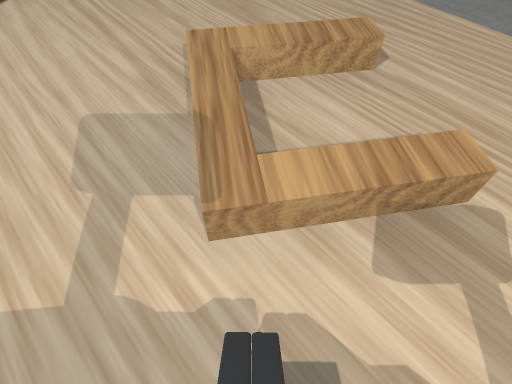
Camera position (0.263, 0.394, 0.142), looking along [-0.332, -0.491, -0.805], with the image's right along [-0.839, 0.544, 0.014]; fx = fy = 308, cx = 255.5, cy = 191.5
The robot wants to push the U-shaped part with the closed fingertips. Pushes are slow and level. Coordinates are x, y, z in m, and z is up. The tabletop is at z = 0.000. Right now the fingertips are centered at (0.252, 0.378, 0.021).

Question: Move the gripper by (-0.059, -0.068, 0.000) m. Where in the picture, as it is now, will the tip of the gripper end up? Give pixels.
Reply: (276, 162)

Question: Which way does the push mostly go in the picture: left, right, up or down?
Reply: up

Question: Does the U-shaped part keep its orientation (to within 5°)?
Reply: Yes.

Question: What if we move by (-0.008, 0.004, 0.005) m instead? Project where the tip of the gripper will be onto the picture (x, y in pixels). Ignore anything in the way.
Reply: (278, 345)

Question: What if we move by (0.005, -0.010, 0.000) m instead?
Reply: (226, 334)
